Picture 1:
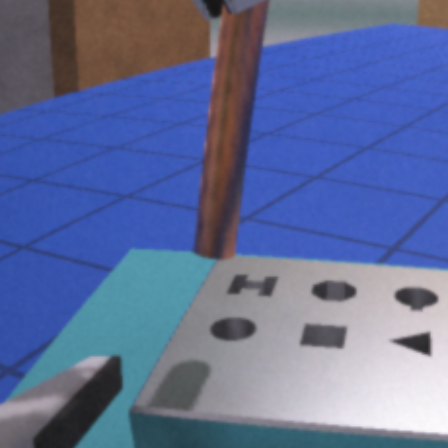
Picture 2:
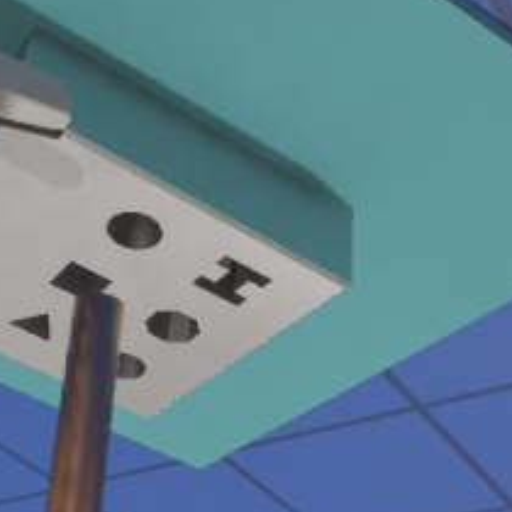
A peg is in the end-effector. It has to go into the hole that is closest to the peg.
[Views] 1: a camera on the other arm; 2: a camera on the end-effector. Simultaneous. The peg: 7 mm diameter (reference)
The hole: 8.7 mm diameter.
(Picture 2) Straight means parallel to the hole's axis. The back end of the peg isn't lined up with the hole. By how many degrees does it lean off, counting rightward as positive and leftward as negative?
+4°

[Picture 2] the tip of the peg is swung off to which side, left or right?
left

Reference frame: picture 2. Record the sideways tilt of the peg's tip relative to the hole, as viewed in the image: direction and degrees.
Left, 4°

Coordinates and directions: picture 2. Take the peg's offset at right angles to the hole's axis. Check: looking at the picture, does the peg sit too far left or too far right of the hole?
Too far left

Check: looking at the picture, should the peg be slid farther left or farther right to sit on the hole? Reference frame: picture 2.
Farther right

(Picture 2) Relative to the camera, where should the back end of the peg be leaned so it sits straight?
Toward the camera

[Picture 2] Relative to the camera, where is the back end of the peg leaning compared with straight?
Away from the camera

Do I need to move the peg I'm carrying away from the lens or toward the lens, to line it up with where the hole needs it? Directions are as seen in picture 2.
I need to move it away from the lens.

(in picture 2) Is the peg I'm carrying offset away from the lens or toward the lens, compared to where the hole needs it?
It's offset toward the lens.

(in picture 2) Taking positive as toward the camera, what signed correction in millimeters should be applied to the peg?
-3 mm
